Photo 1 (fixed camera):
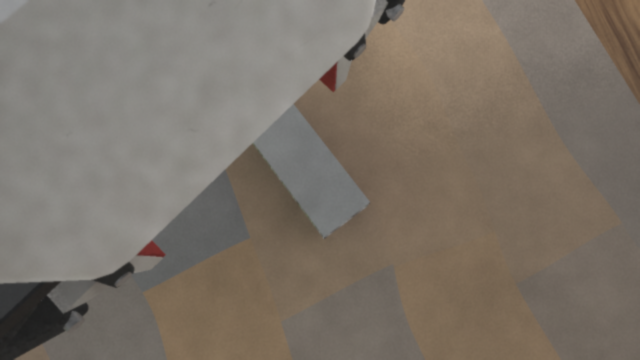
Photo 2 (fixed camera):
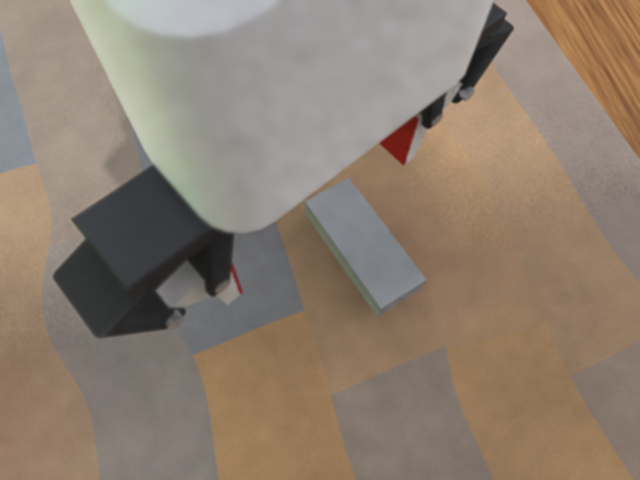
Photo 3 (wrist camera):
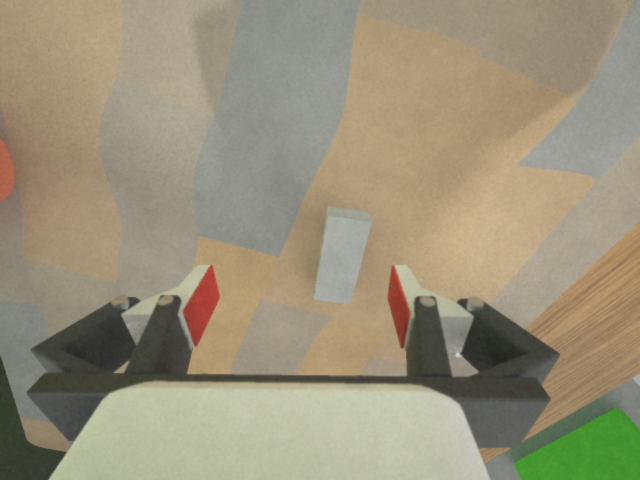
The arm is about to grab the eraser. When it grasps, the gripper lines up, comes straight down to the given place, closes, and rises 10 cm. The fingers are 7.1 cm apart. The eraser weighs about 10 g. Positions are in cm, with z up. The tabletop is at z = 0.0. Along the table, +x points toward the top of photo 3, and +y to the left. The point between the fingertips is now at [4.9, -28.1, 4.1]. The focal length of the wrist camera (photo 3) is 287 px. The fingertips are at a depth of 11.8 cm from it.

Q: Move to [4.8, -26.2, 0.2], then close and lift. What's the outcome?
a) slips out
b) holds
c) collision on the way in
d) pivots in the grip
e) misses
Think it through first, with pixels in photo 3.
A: Open fingertips: [206, 236] and [340, 235]
Their height above the table: 0.2 cm
Way in: a finger hits the eraser at [342, 258].
Answer: c

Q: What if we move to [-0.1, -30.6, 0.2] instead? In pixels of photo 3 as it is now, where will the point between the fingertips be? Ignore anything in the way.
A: [351, 306]

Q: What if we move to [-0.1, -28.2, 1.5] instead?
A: [311, 321]
